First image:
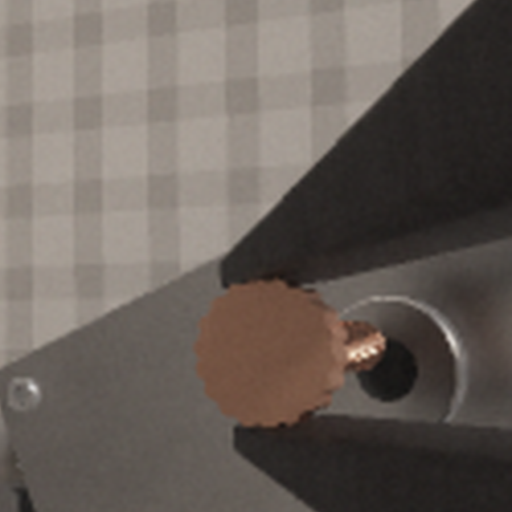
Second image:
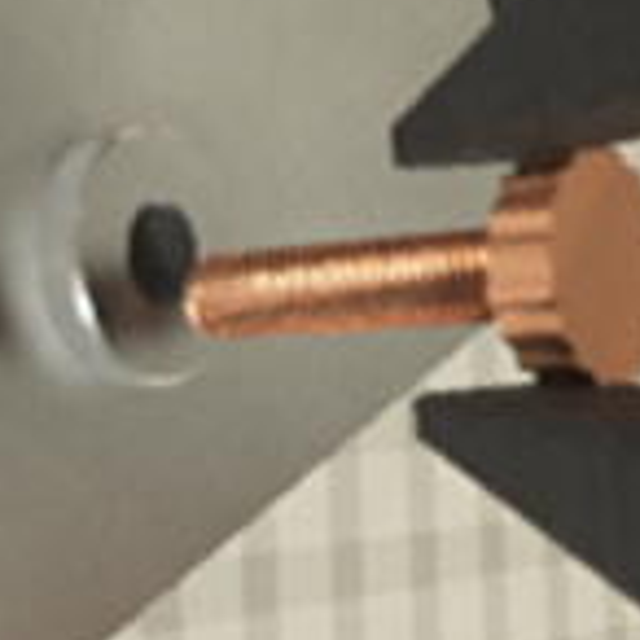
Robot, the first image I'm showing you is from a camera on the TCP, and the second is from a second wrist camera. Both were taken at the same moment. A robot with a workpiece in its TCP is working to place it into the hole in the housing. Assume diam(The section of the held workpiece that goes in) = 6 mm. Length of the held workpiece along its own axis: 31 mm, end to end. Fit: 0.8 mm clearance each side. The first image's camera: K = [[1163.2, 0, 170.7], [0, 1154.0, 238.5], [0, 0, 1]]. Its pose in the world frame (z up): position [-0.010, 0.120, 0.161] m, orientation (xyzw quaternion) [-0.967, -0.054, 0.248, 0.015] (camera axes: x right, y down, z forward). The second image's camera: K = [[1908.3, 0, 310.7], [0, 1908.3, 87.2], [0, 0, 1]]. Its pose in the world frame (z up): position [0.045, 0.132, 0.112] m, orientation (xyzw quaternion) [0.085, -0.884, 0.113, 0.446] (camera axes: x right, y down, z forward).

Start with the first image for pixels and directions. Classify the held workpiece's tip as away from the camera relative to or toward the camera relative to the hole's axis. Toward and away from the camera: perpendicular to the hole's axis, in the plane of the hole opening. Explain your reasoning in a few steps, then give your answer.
The first image: leading end at (360, 345), hole at (386, 370)
The second image: leading end at (212, 296), hole at (163, 253)
Let g be the gap along the axis, d the offset away from the first image's camera, and s the offset downward in the first image
s ≈ -3.2 mm
In the first image it looks 2.5 mm out along the axis: 0.31 g + 0.95 d + 0.03 s = 2.5
In the second image it looks 3.1 mm out along the axis: 0.76 g + 0.65 d = 3.1
Solving: g = 2.4 mm, d = 1.9 mm
Final answer: Away
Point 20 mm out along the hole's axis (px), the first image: (325, 378)
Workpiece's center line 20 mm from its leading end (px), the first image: (302, 350)
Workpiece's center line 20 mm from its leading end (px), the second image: (454, 277)
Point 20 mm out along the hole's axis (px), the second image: (407, 229)
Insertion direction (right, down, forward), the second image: [-0.81, 0.12, 0.58]
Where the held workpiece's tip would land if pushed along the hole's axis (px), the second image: (185, 298)
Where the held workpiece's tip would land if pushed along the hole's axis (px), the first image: (366, 345)
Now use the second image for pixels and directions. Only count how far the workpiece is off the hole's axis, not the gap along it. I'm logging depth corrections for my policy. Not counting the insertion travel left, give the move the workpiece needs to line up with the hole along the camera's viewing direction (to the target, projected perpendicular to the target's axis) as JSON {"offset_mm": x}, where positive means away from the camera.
{"offset_mm": -2.0}
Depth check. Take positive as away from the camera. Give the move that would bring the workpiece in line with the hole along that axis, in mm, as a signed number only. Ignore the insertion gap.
-2.0
